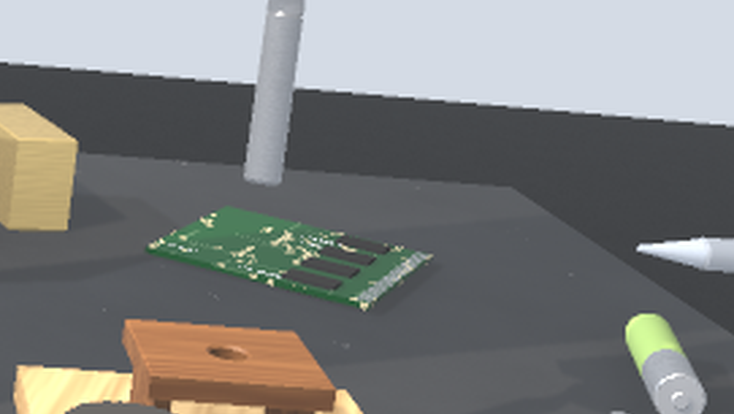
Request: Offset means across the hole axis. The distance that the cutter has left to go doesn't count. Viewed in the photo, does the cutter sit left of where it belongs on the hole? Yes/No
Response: No
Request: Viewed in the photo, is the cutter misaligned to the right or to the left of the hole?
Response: Right
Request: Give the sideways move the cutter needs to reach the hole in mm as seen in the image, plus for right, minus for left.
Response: -1.7 mm
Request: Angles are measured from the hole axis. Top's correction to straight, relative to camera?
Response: 10.2° toward the camera.
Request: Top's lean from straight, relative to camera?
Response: 10.2° away from the camera.
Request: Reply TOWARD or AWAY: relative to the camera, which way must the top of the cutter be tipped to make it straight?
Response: TOWARD
